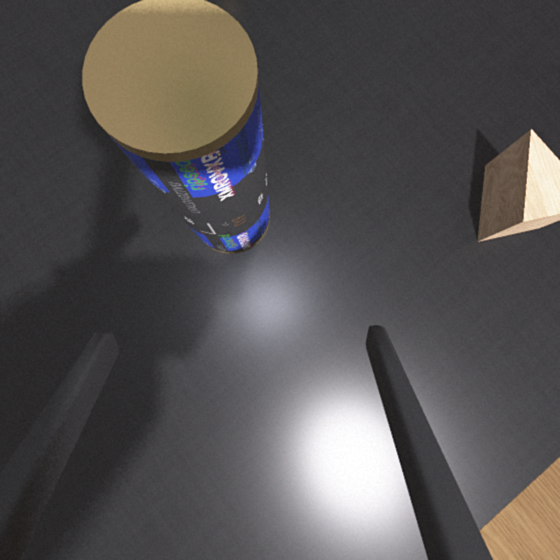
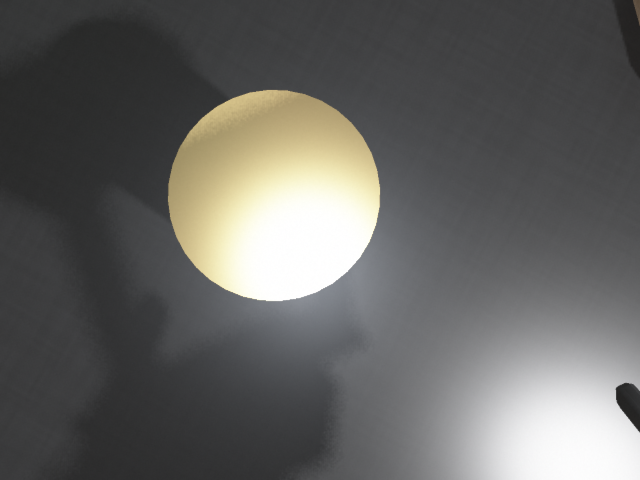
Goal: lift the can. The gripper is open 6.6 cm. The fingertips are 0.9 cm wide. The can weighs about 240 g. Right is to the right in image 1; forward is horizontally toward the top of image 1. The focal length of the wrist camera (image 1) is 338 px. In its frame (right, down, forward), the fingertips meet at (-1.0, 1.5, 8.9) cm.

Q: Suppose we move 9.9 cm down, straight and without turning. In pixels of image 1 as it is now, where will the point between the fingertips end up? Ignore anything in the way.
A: (261, 332)

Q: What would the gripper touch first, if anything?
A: Nothing
